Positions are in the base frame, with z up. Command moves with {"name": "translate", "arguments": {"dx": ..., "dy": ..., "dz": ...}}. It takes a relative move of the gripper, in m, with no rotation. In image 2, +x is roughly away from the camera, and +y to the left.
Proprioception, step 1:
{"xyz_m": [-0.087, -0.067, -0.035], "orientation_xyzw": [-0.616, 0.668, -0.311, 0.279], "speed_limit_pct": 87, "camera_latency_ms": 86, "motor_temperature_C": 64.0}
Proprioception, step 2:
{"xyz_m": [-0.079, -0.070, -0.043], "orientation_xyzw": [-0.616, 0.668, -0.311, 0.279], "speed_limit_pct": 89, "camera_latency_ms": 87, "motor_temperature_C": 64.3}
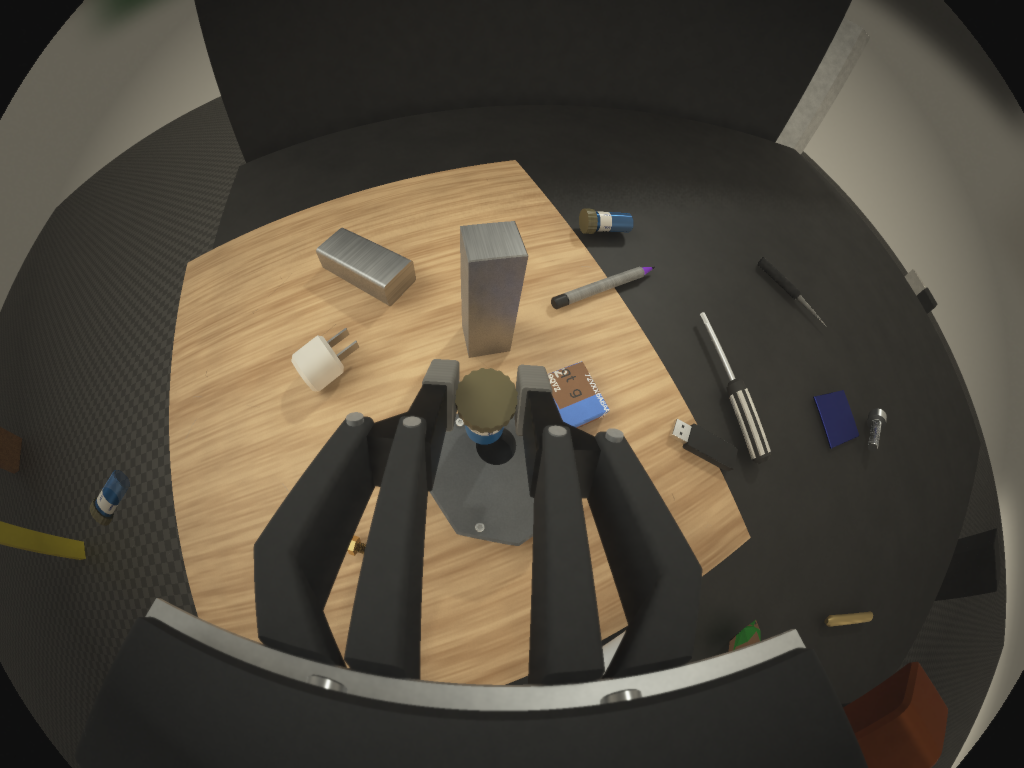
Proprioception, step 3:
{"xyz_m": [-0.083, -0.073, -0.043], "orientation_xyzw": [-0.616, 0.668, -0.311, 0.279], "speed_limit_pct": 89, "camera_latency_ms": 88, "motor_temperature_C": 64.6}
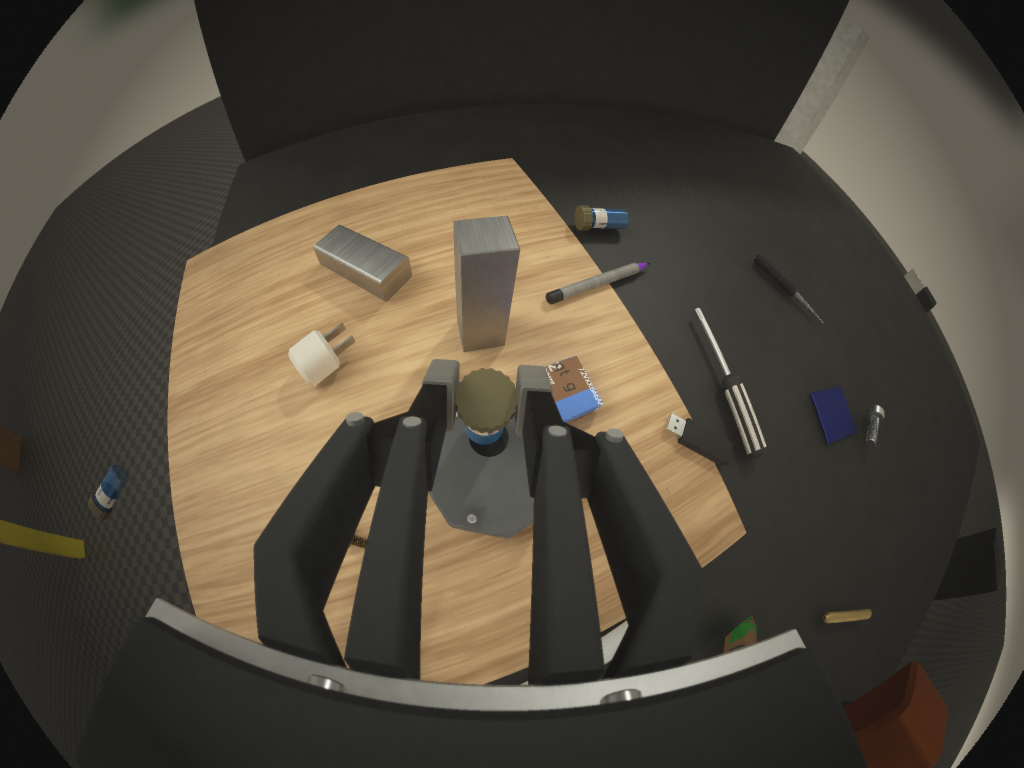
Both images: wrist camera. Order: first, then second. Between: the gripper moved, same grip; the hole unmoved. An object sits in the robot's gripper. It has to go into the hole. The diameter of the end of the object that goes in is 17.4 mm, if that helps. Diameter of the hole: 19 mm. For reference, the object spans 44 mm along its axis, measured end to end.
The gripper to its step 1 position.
{"name": "translate", "arguments": {"dx": -0.004, "dy": 0.006, "dz": 0.008}}
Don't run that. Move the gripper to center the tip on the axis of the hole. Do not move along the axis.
{"name": "translate", "arguments": {"dx": -0.003, "dy": -0.002, "dz": 0.000}}
